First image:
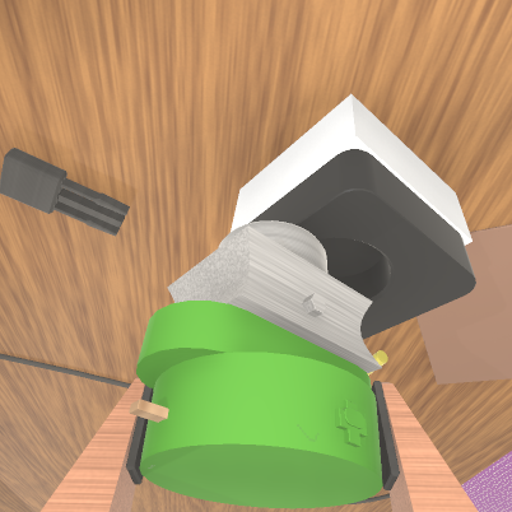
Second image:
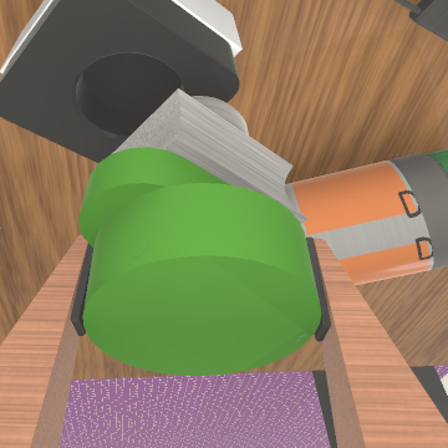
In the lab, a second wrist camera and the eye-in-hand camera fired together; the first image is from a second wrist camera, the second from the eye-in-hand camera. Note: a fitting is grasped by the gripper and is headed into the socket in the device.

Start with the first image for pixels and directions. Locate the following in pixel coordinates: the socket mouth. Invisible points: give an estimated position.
(336, 276)
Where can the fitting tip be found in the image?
(271, 255)
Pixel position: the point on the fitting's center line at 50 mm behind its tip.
(261, 456)
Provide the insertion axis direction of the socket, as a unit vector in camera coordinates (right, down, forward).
[0.11, -0.67, 0.74]
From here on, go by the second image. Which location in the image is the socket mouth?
(131, 100)
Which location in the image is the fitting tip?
(197, 134)
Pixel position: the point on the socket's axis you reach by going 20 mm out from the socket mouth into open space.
(125, 151)
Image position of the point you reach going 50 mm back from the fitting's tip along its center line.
(201, 301)
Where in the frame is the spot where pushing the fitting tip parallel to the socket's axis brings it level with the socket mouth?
(196, 125)
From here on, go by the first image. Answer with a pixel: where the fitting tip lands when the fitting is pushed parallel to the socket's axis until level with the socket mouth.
(272, 246)
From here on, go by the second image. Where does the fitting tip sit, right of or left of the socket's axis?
right
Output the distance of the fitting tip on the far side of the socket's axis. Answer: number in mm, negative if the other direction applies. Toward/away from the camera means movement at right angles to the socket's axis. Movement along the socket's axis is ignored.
10.5
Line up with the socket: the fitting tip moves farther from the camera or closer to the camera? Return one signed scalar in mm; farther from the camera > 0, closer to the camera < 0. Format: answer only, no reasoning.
-10.5
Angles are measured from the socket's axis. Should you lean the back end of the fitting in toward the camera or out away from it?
away
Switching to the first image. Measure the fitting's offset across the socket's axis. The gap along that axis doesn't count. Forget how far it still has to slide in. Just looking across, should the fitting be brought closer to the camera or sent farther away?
farther away
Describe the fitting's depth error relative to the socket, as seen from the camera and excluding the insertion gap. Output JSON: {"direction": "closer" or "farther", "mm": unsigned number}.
{"direction": "closer", "mm": 12.2}
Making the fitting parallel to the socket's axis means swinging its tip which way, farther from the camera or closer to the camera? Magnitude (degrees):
farther, 3°
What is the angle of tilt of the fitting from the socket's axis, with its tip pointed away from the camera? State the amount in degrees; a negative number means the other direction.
-3
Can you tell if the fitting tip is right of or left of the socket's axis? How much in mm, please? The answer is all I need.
left, 18.8 mm
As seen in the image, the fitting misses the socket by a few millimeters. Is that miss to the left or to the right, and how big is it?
To the left, 18.8 mm
